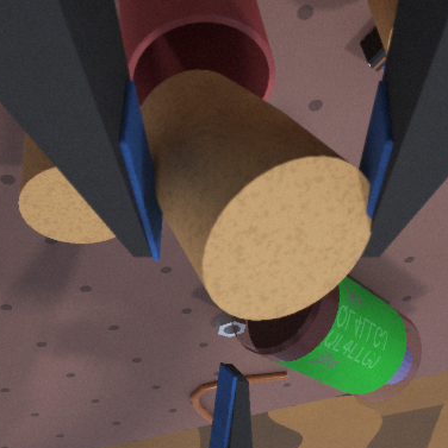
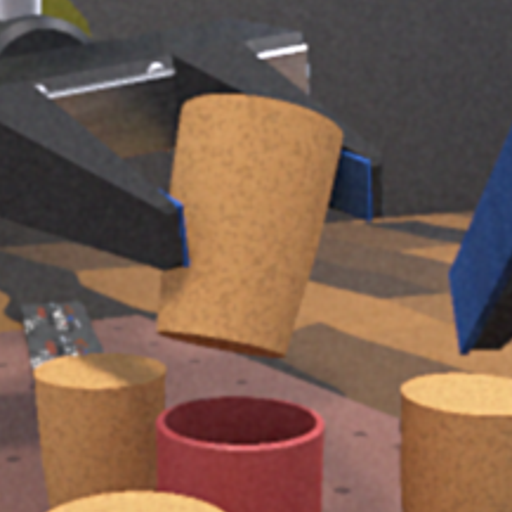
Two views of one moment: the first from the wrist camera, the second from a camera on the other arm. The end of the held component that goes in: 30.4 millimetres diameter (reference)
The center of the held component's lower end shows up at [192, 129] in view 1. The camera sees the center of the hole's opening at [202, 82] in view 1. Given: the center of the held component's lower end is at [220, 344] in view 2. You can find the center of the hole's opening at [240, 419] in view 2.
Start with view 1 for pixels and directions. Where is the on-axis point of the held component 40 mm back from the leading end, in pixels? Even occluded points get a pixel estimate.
[280, 230]
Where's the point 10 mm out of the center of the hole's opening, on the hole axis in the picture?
[207, 112]
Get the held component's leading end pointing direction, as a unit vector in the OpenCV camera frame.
[-0.44, -0.59, 0.68]
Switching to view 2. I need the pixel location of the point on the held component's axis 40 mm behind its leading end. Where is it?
[258, 145]
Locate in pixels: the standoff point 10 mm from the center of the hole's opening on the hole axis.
[240, 371]
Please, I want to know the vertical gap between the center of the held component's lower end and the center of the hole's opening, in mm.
16 mm
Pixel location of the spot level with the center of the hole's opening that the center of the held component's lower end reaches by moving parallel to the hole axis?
[220, 420]
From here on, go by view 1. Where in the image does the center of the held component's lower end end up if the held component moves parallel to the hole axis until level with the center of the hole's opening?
[184, 81]
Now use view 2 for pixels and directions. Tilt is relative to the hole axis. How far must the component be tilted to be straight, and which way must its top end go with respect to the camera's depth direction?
19 degrees, top end toward the camera
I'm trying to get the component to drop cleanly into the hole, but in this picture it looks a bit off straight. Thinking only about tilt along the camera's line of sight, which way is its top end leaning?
Away from the camera
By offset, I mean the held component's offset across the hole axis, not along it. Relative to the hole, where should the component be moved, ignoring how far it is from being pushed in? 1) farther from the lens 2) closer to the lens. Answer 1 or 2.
1
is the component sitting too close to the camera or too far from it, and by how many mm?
too close to the camera, 1 mm
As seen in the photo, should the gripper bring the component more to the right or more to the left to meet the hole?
It should bring it more to the right.
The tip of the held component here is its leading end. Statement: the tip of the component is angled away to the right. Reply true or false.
false
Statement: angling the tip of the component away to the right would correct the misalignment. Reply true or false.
true
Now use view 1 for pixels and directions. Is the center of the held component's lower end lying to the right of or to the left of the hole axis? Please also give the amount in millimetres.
Left, 4 mm
